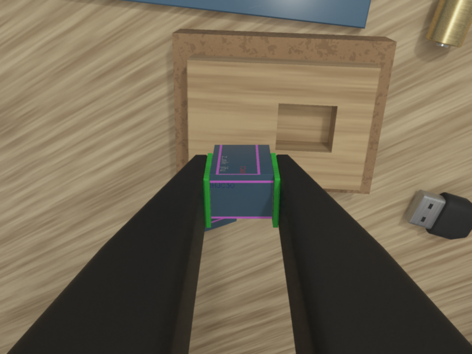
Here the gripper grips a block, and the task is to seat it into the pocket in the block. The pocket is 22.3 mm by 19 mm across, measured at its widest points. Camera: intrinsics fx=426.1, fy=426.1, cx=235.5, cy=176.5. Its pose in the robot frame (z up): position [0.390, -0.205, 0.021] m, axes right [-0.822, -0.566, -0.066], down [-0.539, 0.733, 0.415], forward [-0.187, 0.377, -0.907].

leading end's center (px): (241, 164)
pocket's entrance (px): (305, 128)
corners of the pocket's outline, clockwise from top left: (278, 103), (337, 106), (331, 152), (275, 149)
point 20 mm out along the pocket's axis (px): (310, 146)
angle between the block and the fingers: 2°
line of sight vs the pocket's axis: 19°
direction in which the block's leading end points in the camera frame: [0.02, -0.42, 0.91]
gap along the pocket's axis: 38.5 mm
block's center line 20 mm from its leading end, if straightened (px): (237, 193)
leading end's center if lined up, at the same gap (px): (315, 167)
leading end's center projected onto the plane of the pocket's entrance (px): (247, 126)
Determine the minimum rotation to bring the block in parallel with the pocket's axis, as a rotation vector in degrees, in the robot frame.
[-1, 3, 0]
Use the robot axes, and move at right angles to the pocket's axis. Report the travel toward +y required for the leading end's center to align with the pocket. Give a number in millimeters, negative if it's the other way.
-12.6
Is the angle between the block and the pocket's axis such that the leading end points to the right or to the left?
left
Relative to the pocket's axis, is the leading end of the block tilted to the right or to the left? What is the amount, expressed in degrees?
left, 3°
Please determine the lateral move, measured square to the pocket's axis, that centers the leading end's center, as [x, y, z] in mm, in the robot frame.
[-19.0, -12.6, 0.0]
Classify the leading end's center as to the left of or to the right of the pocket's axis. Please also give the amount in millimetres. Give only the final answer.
left, 22.6 mm
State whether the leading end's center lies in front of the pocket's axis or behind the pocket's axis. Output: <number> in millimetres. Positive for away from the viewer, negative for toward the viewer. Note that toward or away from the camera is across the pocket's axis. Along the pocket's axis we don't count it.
-2.7
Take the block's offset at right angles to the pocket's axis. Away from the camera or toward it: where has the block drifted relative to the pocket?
Toward it
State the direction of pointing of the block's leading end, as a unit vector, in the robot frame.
[0.04, 0.02, -1.00]
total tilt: 3°
